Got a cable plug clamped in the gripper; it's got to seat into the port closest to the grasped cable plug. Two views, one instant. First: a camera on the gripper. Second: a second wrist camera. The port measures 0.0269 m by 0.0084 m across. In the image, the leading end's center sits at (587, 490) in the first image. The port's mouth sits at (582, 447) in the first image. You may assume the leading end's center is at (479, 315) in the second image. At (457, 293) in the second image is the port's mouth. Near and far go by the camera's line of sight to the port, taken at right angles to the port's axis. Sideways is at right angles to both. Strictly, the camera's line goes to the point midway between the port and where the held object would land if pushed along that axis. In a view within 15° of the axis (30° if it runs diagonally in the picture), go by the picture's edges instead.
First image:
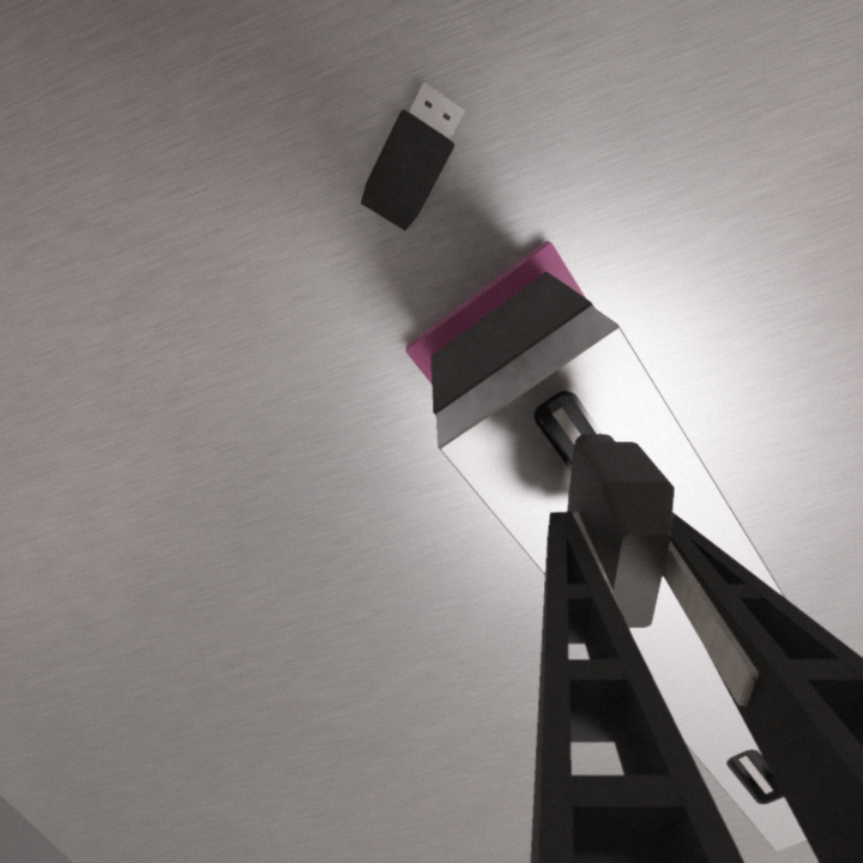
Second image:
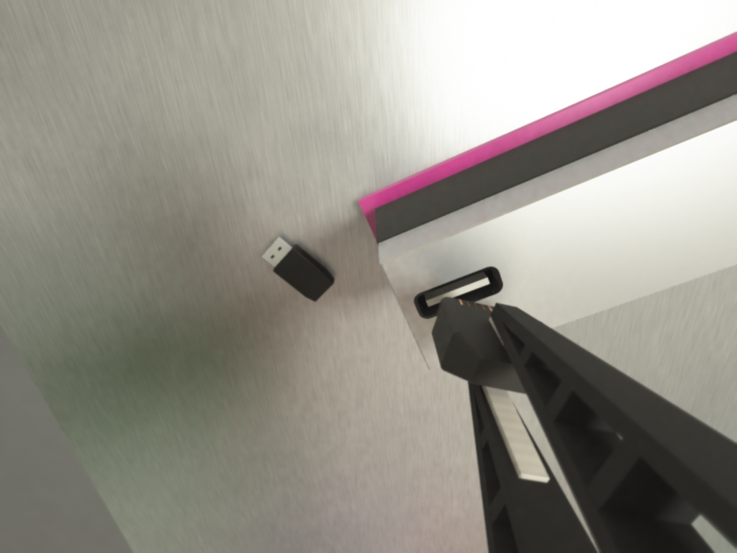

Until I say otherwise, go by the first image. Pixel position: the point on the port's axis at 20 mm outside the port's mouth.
(611, 493)
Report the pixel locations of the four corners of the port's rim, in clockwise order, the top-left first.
(534, 413), (567, 391), (628, 479), (596, 498)
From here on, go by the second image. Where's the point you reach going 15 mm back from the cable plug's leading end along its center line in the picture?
(495, 343)
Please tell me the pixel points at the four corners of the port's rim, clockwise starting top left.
(414, 297), (494, 267), (501, 289), (423, 318)
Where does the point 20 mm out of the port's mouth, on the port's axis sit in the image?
(473, 325)
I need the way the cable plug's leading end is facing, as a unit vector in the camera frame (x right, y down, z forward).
[0.01, -0.41, 0.91]
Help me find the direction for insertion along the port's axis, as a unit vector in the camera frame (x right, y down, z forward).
[0.01, -0.41, 0.91]
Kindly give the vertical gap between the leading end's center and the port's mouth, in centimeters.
1.0
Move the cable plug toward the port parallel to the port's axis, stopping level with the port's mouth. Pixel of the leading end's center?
(471, 299)
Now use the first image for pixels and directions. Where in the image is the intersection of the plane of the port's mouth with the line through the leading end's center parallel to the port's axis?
(574, 467)
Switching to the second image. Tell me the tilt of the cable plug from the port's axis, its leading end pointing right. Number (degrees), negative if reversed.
0
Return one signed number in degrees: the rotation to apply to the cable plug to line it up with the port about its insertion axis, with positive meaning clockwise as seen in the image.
-37
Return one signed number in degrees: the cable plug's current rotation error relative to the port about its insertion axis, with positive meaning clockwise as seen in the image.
37
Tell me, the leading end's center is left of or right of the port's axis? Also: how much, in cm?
0.3 cm right
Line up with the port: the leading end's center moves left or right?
Left
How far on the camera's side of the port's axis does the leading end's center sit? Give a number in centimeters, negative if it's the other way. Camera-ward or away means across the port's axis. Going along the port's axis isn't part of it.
-0.4
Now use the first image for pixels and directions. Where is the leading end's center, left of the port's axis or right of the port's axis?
Left
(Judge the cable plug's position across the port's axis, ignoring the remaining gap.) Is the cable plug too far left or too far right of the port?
left
